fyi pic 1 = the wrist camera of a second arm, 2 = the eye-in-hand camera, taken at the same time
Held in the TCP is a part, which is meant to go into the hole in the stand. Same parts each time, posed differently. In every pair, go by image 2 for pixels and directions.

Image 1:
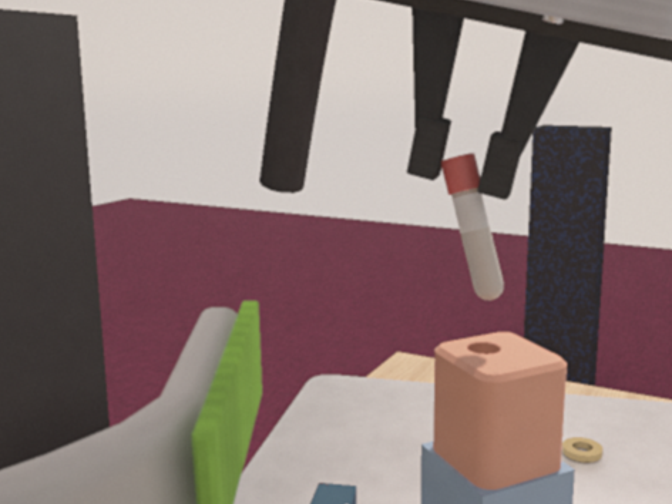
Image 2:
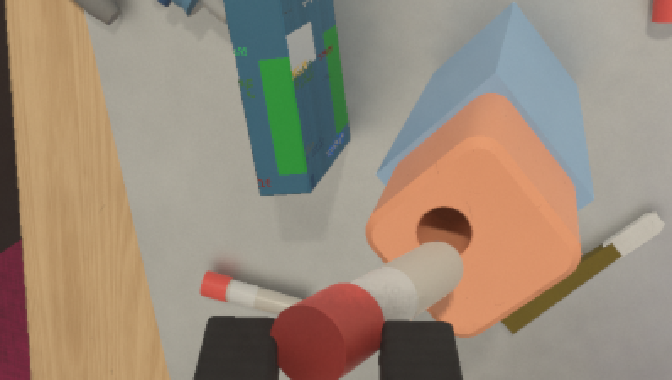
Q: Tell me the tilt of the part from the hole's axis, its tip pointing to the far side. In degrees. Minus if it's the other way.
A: +5
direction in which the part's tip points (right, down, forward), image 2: [0.48, -0.35, 0.80]
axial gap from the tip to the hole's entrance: 15 mm

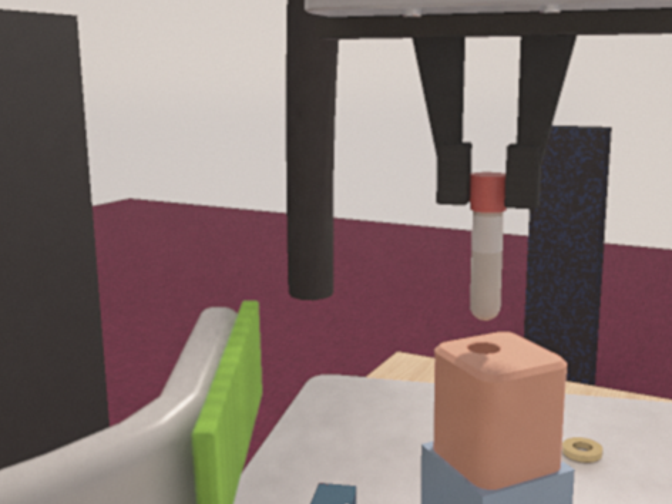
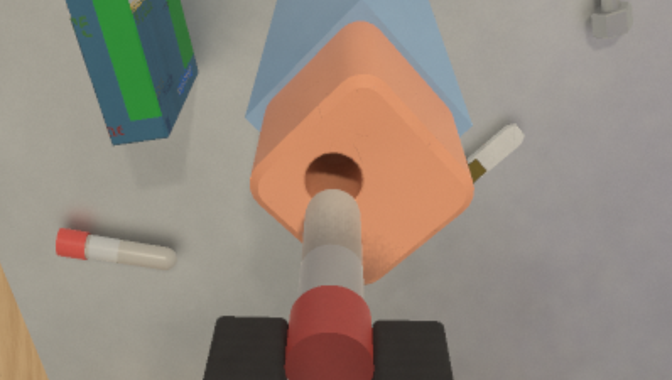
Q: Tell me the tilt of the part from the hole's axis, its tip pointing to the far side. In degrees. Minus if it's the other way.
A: 0
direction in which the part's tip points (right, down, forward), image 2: [0.00, -0.61, 0.79]
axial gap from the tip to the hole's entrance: 9 mm

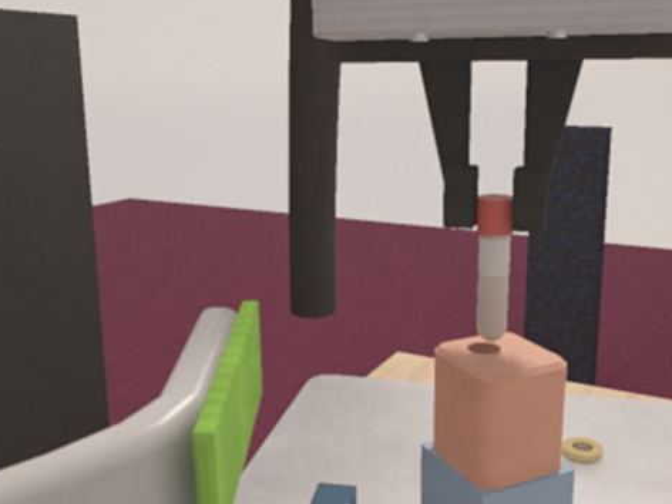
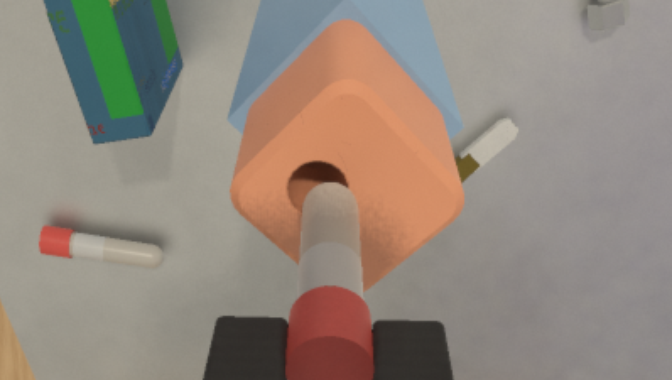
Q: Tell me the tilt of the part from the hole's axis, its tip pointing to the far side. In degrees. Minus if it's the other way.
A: -1
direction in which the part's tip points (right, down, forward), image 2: [-0.01, -0.64, 0.76]
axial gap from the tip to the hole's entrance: 3 mm
